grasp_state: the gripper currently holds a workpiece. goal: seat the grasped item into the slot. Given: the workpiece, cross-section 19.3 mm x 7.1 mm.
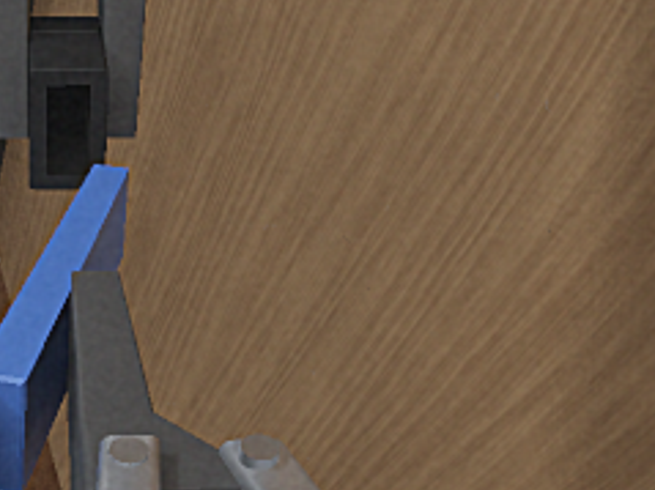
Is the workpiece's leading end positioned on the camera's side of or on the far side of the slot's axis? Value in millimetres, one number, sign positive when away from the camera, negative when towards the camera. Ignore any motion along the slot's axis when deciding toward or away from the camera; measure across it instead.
12.4
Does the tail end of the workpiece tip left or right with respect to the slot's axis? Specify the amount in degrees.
Left, 13 degrees
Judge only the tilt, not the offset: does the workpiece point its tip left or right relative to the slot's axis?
Right
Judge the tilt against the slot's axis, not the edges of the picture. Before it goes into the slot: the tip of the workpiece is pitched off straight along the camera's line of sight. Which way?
Away from the lens
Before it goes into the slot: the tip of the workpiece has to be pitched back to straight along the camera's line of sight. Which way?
Toward the lens
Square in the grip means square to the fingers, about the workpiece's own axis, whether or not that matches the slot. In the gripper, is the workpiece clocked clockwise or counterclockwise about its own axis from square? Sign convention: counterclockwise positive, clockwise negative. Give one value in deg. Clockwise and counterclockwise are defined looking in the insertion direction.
-1
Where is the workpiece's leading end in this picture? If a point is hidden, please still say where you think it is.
[109, 209]
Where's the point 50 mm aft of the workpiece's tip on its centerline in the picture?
[53, 324]
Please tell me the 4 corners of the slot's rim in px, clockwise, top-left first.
[46, 85], [90, 85], [88, 175], [46, 175]
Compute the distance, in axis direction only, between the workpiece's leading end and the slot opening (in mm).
12.4 mm
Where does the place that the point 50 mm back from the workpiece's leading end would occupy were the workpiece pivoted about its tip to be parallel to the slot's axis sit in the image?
[128, 372]
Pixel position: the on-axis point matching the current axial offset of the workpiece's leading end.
[69, 160]
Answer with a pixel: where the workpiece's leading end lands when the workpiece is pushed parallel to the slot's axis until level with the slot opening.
[105, 179]
